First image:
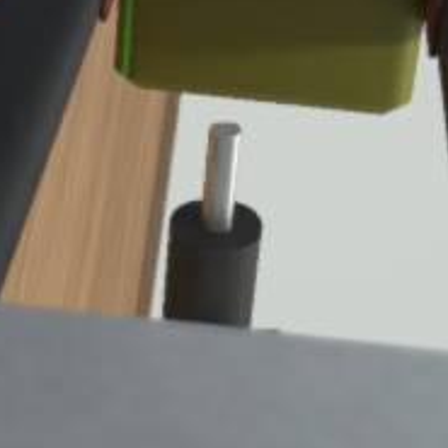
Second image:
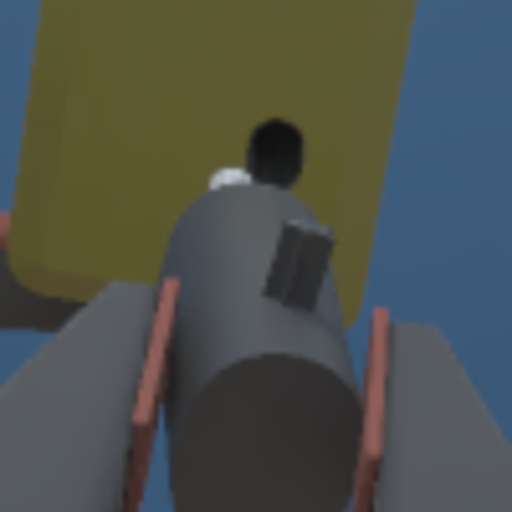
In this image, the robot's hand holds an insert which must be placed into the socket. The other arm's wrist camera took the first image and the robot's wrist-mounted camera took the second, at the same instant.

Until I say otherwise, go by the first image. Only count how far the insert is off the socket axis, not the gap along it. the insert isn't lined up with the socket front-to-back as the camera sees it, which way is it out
forward, toward the camera

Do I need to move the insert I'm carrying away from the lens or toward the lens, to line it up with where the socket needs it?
I need to move it away from the lens.

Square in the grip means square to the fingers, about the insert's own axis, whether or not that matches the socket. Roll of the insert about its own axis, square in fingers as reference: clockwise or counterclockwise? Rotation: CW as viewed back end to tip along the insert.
clockwise

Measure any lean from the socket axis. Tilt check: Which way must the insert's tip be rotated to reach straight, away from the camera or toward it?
The tip must be rotated 6° away from the camera.

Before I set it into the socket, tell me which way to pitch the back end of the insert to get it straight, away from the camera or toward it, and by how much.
Toward the camera by 6°
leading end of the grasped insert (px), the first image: (225, 128)
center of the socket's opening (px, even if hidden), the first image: (234, 36)
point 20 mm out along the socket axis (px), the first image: (219, 187)
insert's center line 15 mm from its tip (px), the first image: (215, 229)
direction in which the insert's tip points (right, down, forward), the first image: [0.10, -0.81, -0.58]
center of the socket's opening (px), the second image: (275, 156)
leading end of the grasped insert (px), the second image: (228, 198)
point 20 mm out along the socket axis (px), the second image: (259, 256)
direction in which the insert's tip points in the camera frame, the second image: [-0.08, -0.41, 0.91]
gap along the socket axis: 10.6 mm
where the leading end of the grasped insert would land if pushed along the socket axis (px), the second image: (238, 148)
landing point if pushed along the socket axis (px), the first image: (233, 47)
